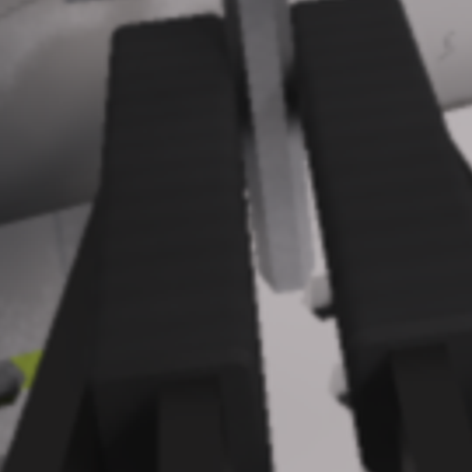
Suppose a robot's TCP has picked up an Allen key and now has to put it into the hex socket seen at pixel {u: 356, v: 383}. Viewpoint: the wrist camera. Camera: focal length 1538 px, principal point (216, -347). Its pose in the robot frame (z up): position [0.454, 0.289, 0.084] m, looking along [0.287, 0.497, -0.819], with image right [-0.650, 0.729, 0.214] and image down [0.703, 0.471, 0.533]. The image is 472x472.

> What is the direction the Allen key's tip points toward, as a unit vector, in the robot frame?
[0.68, 0.73, 0.01]
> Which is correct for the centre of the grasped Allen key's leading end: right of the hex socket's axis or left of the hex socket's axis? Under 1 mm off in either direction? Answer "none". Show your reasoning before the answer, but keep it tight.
Tip at (287, 271), hex socket at (356, 383)
Gap along the axis ≈ 11.0 mm
Pushed straight in, it lands at (298, 354)
Its miss has a component of 53.8 px left
Scale that way ≈ 12.75 px/mm
Offset = 53.8 / 12.75 = 4.2 mm
Answer: left
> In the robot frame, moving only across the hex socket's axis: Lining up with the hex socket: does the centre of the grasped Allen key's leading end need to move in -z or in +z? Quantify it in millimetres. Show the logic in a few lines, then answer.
Move right ≈ 4.2 mm, along [-0.73, 0.66, 0.16]
Move away from the camera ≈ -2.9 mm, along [-0.12, 0.11, -0.99]
z: 4.2 × 0.16 + -2.9 × -0.99 = 3.5 mm
Answer: +z, 3.5 mm
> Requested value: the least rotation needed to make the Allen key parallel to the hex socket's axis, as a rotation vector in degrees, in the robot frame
[-1, 1, 1]
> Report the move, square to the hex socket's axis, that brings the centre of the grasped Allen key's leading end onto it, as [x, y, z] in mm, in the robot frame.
[-2.7, 2.5, 3.6]
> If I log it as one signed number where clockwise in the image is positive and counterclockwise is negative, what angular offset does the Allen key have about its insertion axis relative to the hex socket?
8°
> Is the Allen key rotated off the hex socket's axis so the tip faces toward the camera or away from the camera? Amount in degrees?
toward, 1°
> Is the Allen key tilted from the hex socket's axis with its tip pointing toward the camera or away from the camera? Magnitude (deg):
toward, 1°
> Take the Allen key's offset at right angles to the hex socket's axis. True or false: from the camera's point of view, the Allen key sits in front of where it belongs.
False
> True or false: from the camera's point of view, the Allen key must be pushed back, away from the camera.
False
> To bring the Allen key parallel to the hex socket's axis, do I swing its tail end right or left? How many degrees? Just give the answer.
left, 1°
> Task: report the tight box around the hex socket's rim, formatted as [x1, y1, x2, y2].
[328, 356, 384, 410]
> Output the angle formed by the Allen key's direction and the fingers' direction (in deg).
68°
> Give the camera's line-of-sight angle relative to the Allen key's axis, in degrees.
35°
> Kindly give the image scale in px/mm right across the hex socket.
12.9
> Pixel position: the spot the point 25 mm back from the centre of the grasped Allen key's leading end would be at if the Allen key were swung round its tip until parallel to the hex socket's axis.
(256, 46)
